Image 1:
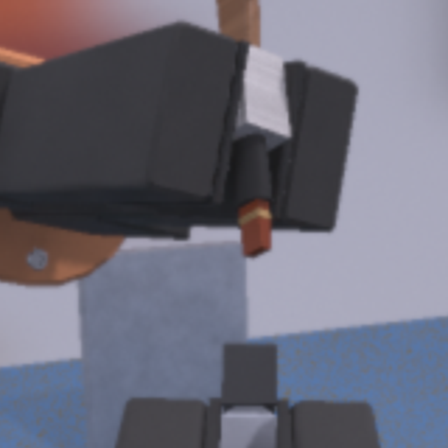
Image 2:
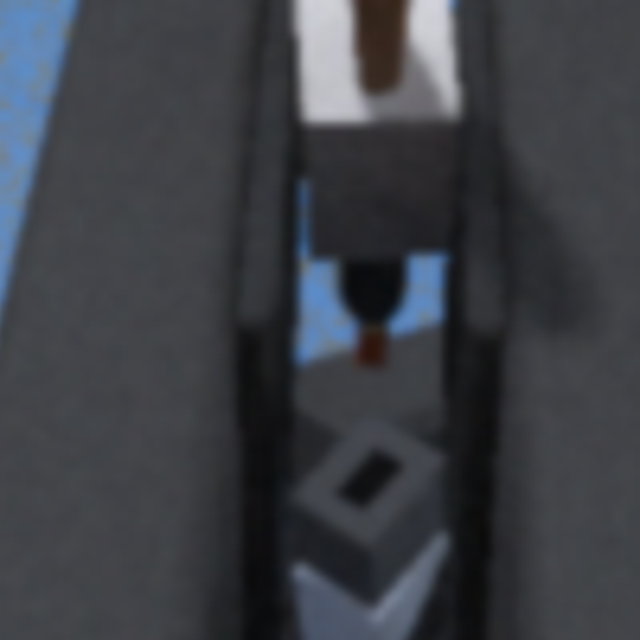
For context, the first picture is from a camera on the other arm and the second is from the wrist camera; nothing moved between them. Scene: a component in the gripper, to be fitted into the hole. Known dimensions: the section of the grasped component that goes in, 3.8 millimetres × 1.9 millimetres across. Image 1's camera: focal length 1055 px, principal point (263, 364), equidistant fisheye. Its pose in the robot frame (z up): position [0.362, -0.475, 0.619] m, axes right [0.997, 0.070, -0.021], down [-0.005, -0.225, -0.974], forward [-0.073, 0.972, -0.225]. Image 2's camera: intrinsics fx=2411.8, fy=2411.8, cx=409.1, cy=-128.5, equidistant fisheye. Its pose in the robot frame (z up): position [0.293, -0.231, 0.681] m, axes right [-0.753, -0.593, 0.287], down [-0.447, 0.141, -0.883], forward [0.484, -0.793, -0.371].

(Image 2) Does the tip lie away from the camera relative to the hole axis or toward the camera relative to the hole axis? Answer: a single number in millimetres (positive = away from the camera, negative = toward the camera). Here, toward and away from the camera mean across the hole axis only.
+1.9
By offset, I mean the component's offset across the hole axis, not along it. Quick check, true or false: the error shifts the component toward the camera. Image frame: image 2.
False
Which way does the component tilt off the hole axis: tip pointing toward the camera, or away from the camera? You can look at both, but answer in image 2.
away
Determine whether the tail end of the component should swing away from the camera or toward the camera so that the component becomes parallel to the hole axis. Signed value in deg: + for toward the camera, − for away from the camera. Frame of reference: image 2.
-5
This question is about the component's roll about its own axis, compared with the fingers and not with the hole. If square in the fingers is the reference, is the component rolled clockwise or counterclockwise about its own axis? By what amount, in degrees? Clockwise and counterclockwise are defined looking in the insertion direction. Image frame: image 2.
Unclear from this view: somewhere between 16 degrees clockwise and 14 degrees counterclockwise. A closer look or another angle would help.
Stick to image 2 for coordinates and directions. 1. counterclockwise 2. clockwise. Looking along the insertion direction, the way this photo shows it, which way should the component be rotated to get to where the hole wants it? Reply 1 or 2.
2
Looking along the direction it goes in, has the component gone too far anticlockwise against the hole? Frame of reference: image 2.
Yes
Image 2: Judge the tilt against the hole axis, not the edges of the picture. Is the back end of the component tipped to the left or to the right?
right
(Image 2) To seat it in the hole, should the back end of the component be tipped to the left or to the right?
left
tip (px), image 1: (257, 252)
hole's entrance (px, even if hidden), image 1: (250, 351)
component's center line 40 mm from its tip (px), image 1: (238, 4)
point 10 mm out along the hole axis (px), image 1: (251, 277)
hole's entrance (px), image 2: (369, 478)
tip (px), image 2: (370, 341)
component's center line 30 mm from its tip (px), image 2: (376, 43)
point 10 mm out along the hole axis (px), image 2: (363, 393)
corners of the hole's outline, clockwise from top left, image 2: (374, 446), (404, 464), (363, 512), (333, 493)
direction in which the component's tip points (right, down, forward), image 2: [-0.02, 0.66, 0.75]
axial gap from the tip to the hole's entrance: 12.8 mm
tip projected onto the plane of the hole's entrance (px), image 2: (377, 453)
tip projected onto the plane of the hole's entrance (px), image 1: (255, 347)
